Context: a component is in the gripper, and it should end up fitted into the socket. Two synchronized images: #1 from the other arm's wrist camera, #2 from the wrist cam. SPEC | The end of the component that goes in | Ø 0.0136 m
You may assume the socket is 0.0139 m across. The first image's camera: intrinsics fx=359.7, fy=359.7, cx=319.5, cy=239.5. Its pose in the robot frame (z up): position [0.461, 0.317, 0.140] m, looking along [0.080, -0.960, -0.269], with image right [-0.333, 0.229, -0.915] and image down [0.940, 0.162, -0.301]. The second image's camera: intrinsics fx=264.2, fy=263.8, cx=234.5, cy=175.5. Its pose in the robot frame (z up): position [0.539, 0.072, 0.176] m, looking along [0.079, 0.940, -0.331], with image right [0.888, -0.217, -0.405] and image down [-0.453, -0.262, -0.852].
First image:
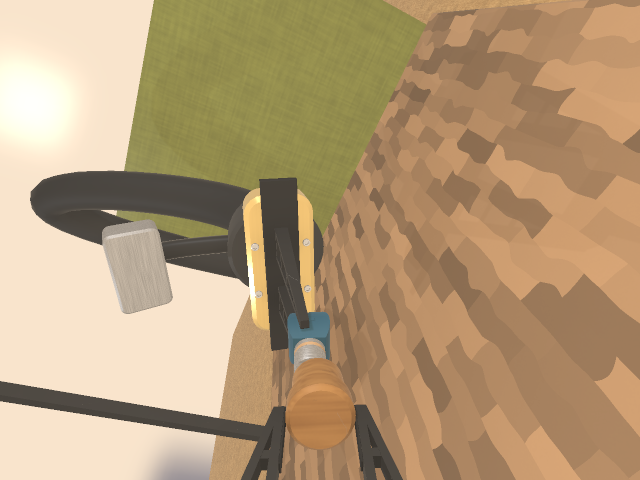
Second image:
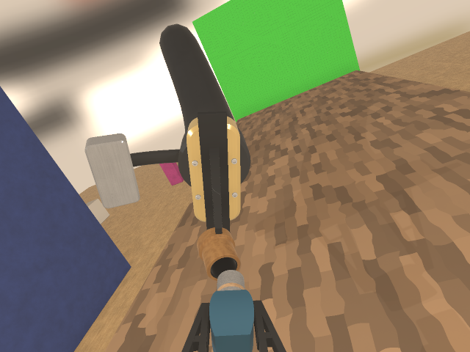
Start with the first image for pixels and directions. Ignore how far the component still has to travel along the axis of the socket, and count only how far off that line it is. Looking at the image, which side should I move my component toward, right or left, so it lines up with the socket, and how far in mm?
Right, 2 mm

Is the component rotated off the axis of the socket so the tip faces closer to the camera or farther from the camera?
farther

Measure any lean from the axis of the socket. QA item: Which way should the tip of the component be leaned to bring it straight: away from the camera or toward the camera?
The tip should be leaned 15° toward the camera.
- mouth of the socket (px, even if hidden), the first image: (317, 381)
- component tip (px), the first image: (310, 371)
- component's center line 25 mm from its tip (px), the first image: (309, 334)
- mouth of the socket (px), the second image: (224, 268)
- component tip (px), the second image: (230, 279)
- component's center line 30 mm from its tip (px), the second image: (232, 337)
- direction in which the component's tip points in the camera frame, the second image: [-0.04, -0.44, 0.90]
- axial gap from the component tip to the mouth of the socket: 11 mm
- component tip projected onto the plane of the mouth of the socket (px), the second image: (225, 264)
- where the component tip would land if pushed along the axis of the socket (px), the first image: (311, 384)

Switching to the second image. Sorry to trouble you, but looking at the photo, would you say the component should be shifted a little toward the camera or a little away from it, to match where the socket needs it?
away

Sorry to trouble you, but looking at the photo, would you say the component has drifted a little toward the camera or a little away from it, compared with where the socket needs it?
toward
